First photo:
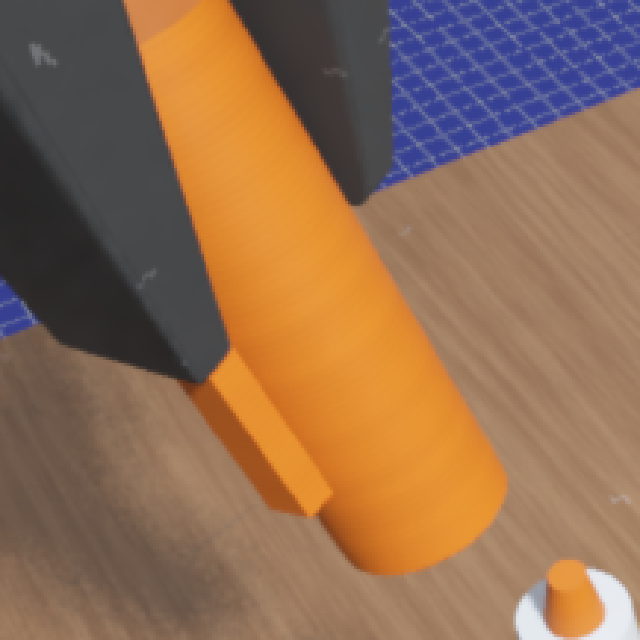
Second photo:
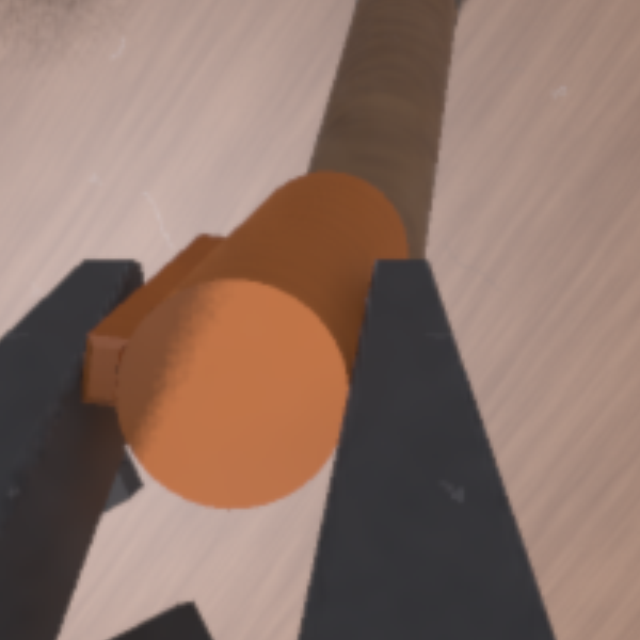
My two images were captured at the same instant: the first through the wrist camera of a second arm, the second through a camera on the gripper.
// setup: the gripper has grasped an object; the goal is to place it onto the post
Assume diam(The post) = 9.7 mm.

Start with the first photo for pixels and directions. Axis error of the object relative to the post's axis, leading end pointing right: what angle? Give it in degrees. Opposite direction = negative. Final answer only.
14
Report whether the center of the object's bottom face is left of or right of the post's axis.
left
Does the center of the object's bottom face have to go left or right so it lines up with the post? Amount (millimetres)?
8.9 mm right
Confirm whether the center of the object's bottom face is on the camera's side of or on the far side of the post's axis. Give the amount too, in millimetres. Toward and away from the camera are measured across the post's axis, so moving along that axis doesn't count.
7.2 mm to the far side
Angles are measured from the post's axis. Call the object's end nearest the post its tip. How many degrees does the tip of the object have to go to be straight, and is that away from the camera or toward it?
12°, away from the camera
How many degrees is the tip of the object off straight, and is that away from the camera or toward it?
12°, toward the camera
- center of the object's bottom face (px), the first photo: x=426, y=513
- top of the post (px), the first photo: x=567, y=575
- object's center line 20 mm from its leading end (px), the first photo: x=293, y=307
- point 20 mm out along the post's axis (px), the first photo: x=533, y=390
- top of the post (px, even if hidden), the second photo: x=333, y=357
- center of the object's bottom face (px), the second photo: x=327, y=250
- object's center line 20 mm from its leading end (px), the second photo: x=290, y=306
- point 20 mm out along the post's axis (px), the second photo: x=301, y=508
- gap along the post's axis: 2.1 mm
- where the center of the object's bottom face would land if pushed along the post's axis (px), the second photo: x=330, y=238
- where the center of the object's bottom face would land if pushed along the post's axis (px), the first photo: x=431, y=531
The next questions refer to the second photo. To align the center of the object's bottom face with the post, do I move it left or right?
right
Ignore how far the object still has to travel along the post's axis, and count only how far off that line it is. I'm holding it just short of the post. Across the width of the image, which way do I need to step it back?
To the right.
